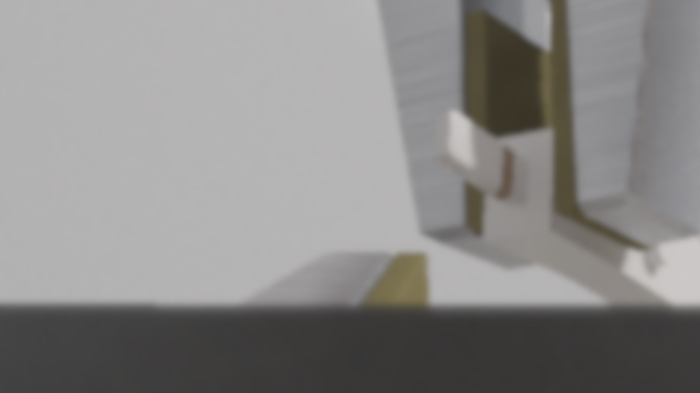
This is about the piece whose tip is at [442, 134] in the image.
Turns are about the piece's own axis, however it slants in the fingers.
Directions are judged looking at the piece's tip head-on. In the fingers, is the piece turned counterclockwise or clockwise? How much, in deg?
2 degrees clockwise

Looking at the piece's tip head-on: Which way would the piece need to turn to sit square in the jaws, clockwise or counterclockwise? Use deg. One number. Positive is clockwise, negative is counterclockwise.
-2
